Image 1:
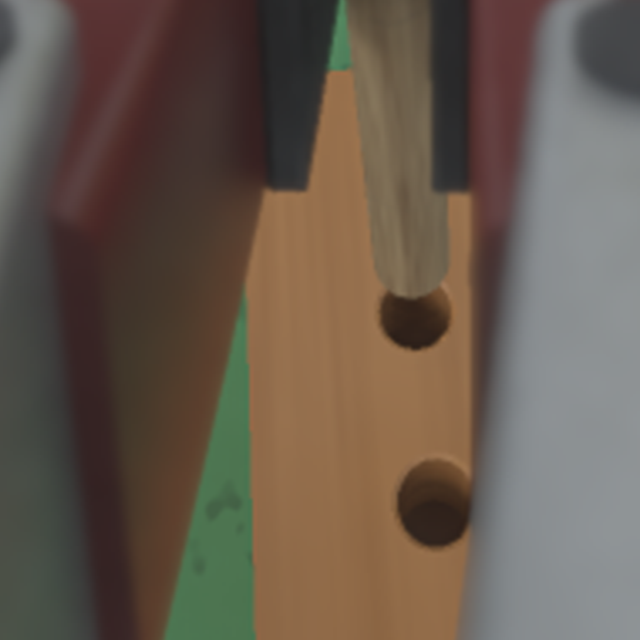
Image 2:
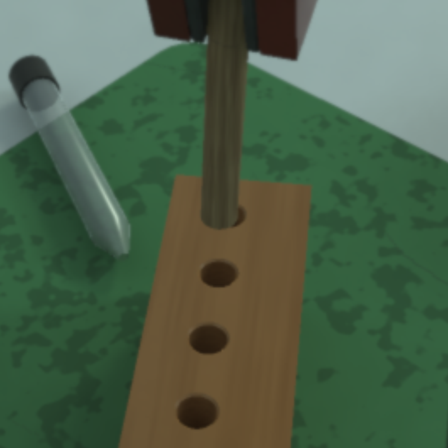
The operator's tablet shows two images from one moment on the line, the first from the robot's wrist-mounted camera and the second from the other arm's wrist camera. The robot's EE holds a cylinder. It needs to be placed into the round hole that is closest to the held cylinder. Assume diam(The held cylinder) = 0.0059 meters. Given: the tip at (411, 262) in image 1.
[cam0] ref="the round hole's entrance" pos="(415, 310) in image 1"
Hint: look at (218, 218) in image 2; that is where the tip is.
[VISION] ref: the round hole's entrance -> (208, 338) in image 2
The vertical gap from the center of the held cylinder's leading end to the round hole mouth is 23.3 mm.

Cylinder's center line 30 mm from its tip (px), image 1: (396, 46)
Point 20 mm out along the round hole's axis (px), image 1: (417, 214)
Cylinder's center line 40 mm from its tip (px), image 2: (229, 16)
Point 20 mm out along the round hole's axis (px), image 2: (208, 255)
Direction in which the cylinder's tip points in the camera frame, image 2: [0.03, 0.71, 0.71]
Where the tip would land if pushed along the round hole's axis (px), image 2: (217, 315)
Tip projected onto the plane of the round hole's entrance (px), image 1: (410, 372)
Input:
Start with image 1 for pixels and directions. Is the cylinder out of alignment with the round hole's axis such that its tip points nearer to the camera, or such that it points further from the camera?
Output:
Nearer
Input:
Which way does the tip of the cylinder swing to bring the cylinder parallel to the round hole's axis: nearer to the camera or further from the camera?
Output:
Further
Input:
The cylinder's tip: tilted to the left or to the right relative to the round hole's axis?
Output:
Right
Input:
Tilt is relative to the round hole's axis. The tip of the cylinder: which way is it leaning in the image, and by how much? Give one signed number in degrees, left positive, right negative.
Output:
-2°
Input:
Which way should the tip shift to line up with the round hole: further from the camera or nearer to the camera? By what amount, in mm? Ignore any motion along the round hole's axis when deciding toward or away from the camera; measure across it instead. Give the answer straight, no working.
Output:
Further, 5.4 mm
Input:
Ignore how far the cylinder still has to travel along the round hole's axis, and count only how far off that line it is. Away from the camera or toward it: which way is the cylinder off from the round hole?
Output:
toward
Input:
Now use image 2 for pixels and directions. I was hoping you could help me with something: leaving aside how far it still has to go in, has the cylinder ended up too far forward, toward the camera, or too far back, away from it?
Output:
back
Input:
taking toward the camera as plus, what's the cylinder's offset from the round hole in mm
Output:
-5.1 mm
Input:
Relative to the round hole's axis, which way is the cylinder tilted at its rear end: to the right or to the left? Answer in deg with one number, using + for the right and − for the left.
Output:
+2
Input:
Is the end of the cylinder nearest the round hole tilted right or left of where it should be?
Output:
left
